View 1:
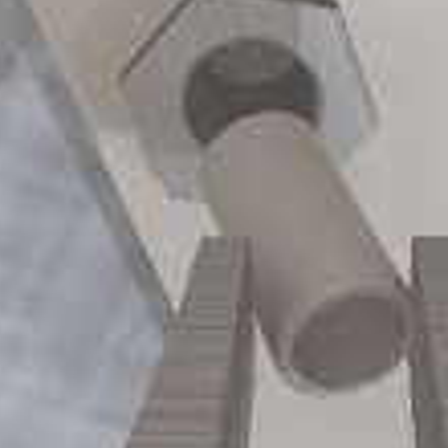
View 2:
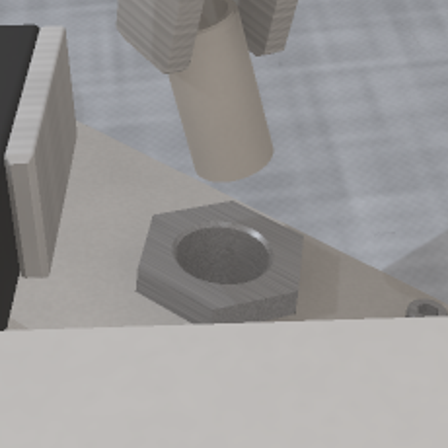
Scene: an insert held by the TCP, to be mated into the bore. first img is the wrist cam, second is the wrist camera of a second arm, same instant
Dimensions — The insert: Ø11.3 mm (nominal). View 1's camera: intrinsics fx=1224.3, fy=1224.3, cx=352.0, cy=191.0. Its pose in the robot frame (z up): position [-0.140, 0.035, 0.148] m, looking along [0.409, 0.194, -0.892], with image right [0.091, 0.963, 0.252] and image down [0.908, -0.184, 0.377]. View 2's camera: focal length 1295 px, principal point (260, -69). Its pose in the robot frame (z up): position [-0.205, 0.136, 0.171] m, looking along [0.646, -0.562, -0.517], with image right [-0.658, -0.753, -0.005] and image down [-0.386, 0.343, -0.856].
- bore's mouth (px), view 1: (250, 107)
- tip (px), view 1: (262, 167)
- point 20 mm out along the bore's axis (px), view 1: (251, 196)
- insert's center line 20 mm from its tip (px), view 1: (336, 316)
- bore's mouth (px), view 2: (223, 251)
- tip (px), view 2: (234, 158)
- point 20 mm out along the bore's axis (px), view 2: (236, 132)
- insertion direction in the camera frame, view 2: [-0.10, 0.92, 0.38]
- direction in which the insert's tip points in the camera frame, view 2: [0.22, 0.90, 0.38]
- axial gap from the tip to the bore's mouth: 17 mm
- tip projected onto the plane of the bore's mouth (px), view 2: (222, 258)
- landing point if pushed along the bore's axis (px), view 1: (260, 94)

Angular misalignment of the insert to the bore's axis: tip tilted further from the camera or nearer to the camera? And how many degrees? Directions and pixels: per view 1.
nearer, 10°

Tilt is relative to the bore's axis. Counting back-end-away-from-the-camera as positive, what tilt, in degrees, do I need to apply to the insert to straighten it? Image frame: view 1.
-10 degrees

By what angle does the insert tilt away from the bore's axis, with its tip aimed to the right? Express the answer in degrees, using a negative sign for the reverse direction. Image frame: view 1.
-15

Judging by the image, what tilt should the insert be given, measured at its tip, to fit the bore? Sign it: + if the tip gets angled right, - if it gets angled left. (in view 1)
15°

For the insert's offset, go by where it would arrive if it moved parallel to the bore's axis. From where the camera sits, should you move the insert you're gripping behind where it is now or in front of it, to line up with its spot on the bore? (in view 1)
Behind

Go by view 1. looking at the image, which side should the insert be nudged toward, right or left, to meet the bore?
left

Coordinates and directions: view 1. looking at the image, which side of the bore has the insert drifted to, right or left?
right

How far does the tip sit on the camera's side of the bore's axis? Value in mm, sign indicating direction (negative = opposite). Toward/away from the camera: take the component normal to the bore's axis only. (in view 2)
+2

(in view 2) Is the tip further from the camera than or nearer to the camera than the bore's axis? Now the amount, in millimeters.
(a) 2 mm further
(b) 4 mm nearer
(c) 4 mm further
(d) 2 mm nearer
d
